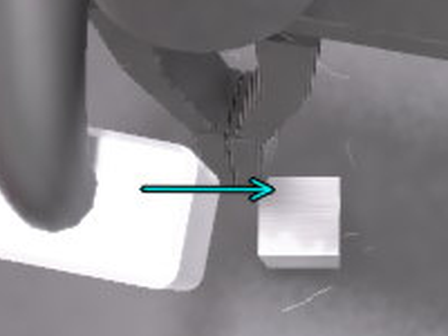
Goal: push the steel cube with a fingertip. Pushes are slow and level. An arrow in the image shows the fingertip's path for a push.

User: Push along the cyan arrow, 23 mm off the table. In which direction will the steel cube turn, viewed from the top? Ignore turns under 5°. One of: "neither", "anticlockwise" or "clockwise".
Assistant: clockwise
